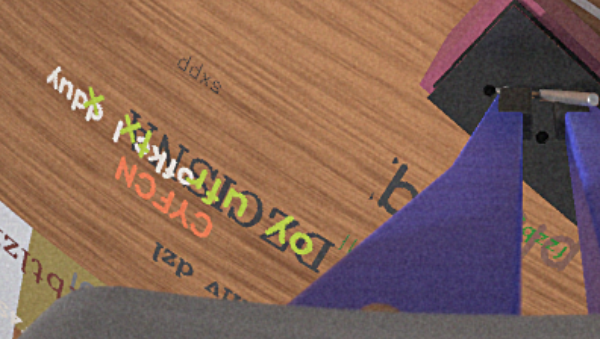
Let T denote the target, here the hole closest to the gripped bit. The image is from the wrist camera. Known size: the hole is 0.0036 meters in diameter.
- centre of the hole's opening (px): (489, 91)
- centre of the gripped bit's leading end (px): (500, 90)
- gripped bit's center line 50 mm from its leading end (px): (587, 99)
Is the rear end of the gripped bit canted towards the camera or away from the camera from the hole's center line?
towards
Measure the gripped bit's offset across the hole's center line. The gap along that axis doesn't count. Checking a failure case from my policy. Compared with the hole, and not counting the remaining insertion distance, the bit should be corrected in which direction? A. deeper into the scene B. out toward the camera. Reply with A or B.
A
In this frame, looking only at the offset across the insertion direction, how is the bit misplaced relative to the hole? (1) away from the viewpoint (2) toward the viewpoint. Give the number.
2
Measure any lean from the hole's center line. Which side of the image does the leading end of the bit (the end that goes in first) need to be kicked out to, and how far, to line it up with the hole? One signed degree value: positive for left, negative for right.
-23°
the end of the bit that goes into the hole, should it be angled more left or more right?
right
